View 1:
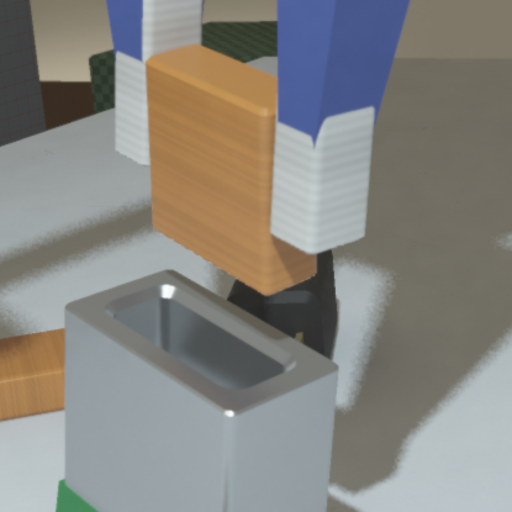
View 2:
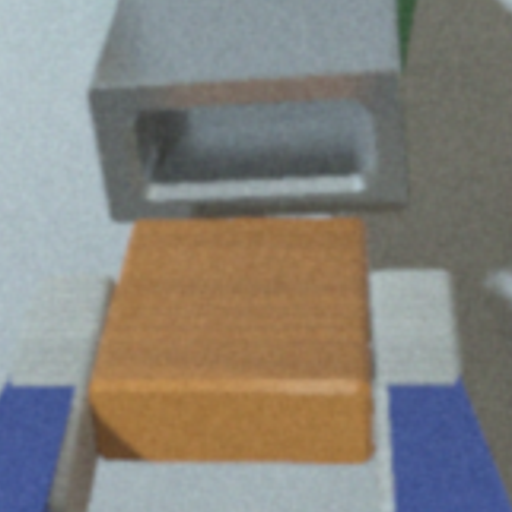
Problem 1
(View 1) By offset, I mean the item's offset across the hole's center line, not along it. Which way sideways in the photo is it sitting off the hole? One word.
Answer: right
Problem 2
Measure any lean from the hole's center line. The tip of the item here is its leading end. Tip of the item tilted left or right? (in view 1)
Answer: Right
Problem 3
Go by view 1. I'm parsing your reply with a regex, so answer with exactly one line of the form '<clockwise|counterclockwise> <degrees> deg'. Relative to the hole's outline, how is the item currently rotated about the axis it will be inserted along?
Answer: clockwise 3 deg
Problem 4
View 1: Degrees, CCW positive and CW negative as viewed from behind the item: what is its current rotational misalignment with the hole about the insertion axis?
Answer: -3°
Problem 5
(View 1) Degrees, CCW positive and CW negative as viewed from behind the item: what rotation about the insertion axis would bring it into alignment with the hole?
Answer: 3°
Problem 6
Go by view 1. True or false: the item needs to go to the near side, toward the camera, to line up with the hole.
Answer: True
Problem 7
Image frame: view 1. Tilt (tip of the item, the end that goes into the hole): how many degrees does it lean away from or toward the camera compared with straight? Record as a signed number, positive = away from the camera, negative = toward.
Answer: 3°
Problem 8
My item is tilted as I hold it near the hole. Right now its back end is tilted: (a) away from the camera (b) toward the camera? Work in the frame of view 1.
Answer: b
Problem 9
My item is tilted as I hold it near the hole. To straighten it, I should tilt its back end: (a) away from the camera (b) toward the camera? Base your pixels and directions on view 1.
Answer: a
